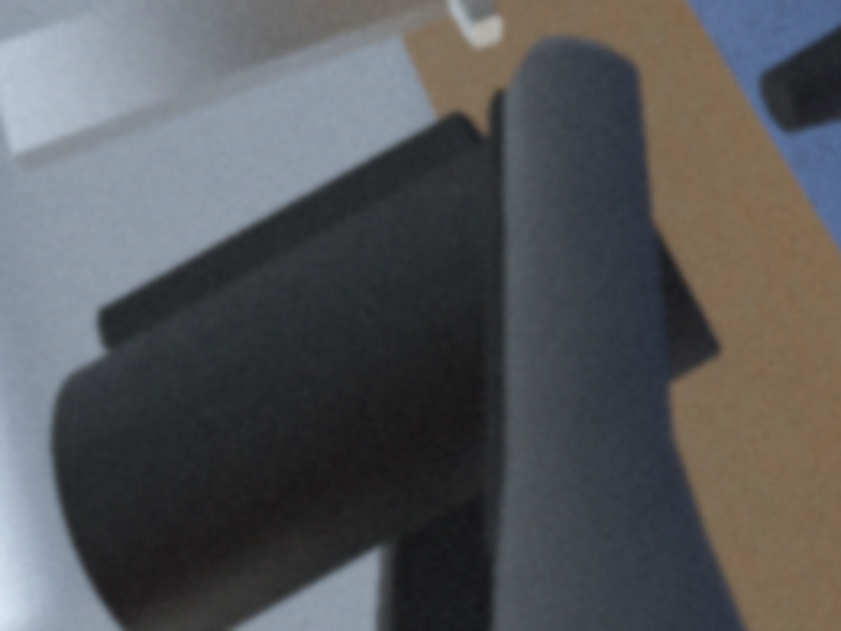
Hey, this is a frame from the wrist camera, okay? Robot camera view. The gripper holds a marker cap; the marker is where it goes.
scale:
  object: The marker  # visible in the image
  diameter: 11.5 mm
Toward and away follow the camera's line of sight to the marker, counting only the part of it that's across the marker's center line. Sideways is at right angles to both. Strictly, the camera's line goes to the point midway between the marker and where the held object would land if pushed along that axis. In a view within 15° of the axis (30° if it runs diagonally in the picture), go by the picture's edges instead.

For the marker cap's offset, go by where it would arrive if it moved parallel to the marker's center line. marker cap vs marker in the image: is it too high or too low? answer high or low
low

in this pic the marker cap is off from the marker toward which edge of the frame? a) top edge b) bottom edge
b

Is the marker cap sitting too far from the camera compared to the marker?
Yes

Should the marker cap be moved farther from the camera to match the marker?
No

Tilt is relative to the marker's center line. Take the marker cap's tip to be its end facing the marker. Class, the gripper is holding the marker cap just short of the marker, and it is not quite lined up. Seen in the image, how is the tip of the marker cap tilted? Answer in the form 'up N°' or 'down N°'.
up 6°

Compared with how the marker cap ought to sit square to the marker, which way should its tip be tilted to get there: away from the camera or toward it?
Away from the camera

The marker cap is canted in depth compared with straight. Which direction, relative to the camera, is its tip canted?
Toward the camera

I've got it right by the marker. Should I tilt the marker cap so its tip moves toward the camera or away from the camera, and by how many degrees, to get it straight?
Tip away from the camera, 17°
